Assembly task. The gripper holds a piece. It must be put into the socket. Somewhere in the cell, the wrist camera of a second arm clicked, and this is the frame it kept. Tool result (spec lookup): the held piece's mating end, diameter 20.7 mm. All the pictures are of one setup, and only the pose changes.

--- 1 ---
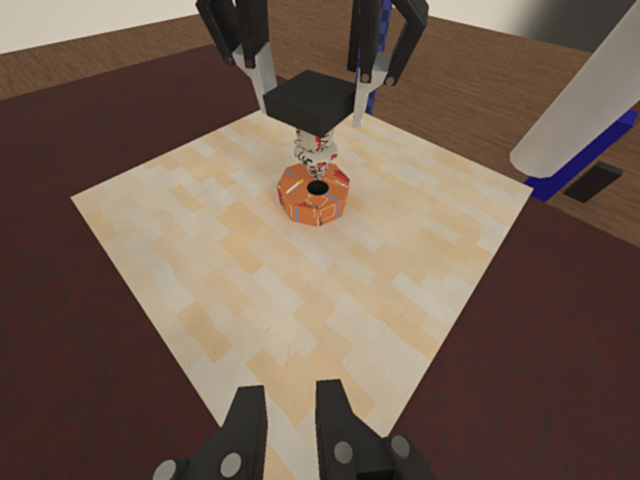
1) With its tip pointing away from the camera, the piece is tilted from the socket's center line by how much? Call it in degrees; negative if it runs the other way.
+0.6

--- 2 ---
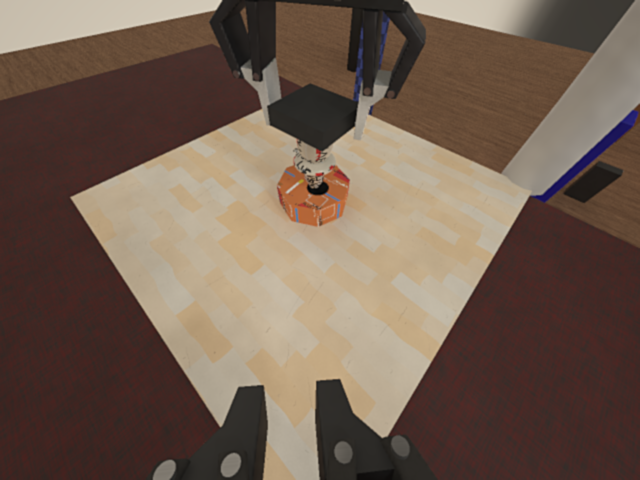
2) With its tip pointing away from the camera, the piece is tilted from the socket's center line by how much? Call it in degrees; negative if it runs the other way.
+0.3

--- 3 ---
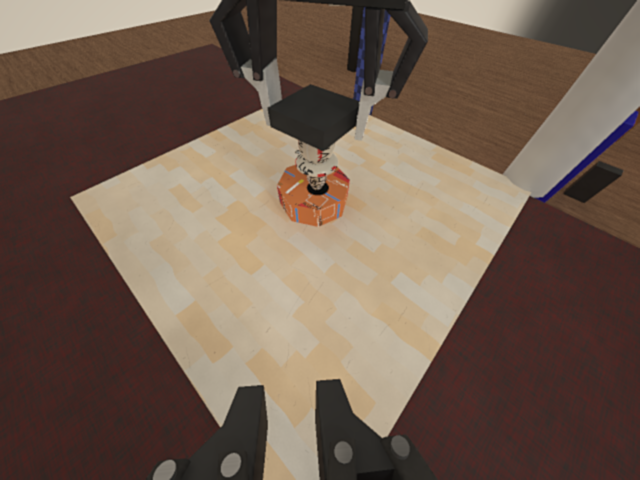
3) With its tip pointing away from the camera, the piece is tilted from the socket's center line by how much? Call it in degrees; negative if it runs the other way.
-0.6

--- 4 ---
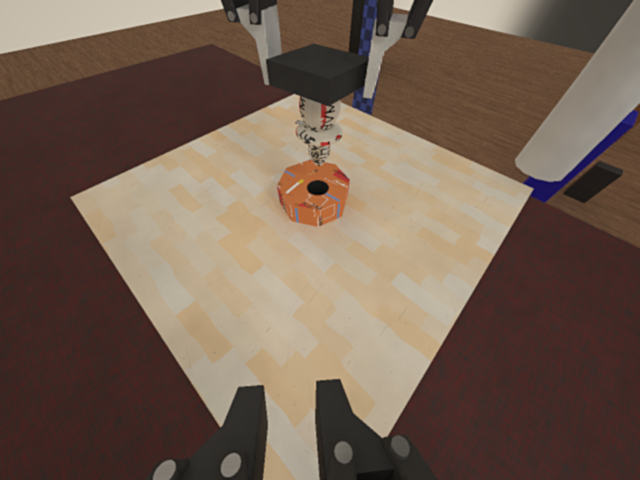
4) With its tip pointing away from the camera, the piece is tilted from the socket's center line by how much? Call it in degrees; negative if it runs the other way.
-3.1

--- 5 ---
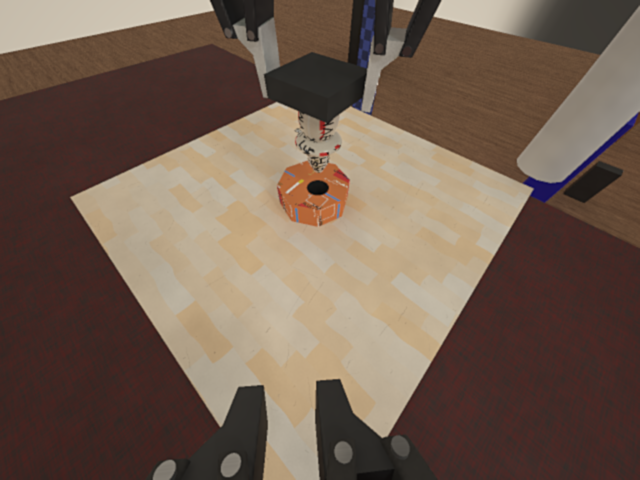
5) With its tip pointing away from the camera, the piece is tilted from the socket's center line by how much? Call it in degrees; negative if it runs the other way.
+0.1

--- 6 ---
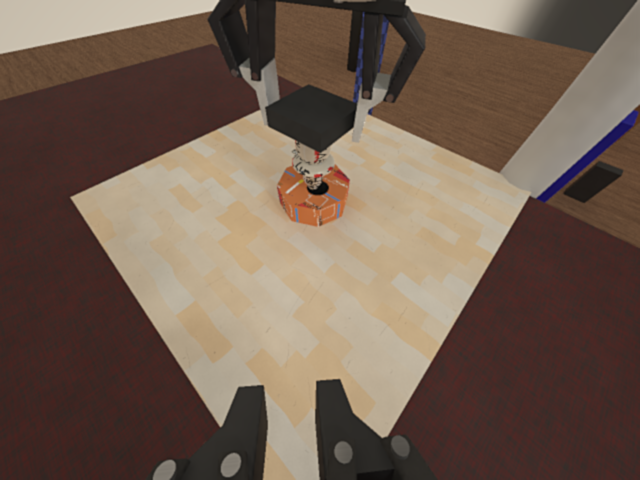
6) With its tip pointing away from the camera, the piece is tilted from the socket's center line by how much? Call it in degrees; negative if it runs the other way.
+0.3

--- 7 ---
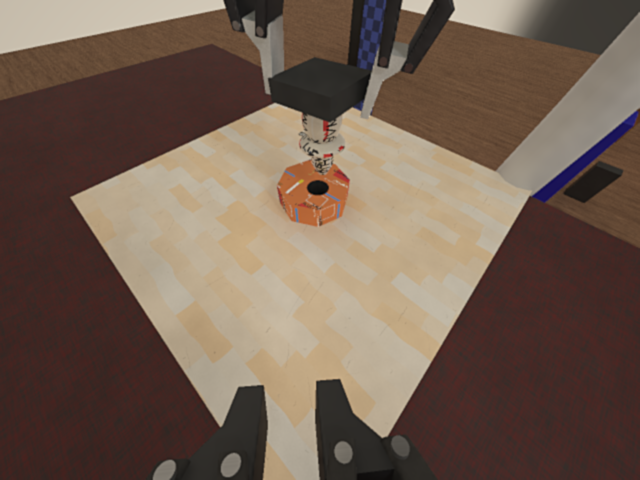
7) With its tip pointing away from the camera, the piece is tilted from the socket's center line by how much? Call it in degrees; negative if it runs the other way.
-2.2

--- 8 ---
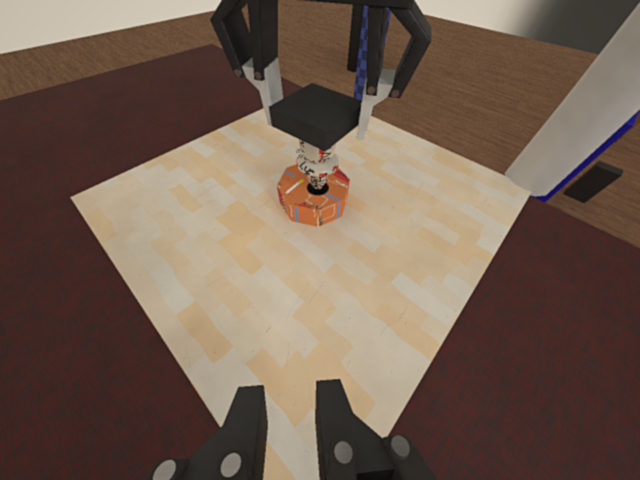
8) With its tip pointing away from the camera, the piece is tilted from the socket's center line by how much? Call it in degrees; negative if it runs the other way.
0.0
